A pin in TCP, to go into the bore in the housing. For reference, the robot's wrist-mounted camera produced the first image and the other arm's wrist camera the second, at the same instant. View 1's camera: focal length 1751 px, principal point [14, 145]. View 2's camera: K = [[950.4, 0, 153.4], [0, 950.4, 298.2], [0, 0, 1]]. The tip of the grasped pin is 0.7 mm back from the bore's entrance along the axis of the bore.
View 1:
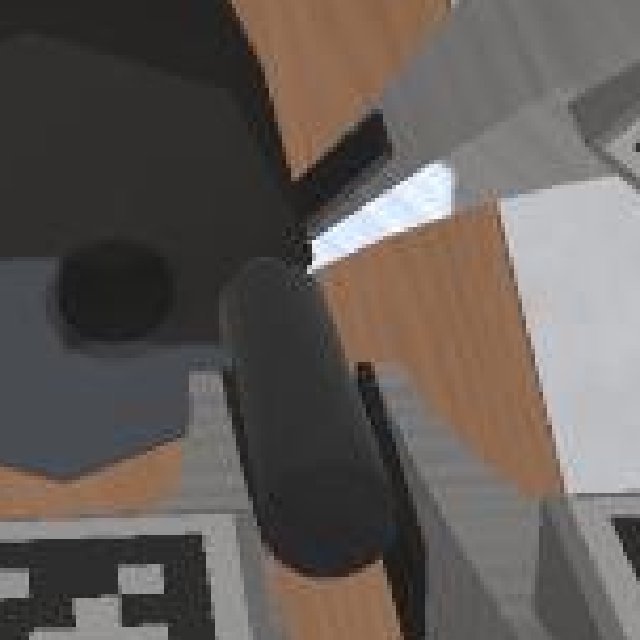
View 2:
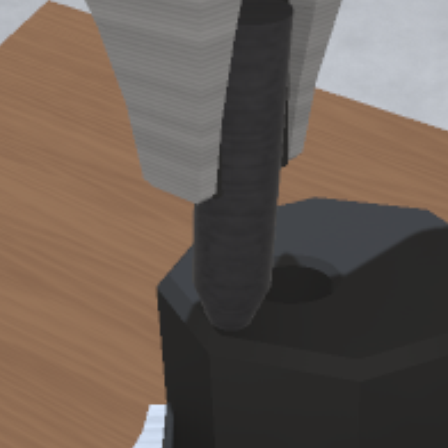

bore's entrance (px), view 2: [291, 278]

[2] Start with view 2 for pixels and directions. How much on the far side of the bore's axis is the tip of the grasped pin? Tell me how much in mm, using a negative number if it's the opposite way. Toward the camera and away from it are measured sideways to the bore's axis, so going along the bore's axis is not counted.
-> -9.6

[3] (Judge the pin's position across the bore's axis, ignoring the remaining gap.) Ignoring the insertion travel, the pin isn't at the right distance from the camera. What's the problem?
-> It's too close to the camera.
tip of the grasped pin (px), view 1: [265, 284]
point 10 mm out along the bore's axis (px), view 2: [290, 201]
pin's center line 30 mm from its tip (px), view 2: [243, 54]

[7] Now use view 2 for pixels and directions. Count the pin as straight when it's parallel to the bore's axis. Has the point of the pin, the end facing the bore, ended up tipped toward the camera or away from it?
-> Away from it

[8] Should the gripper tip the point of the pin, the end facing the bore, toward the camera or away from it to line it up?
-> Toward the camera
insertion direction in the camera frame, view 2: [0.08, 0.86, 0.51]
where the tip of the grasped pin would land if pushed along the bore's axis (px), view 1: [264, 279]
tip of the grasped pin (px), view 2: [229, 317]
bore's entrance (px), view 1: [116, 300]
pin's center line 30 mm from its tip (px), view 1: [320, 484]
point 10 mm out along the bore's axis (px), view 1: [121, 371]
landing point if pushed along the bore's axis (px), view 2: [229, 323]
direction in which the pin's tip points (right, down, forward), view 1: [0.02, -0.35, 0.94]

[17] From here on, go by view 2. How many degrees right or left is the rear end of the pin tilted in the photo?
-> 5° right.

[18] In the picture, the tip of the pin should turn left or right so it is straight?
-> right

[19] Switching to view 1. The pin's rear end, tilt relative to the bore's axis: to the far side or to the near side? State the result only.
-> near side

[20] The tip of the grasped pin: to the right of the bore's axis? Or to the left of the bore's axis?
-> right

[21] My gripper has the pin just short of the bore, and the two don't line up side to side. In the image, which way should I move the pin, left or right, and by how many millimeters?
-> Left, 11.9 mm
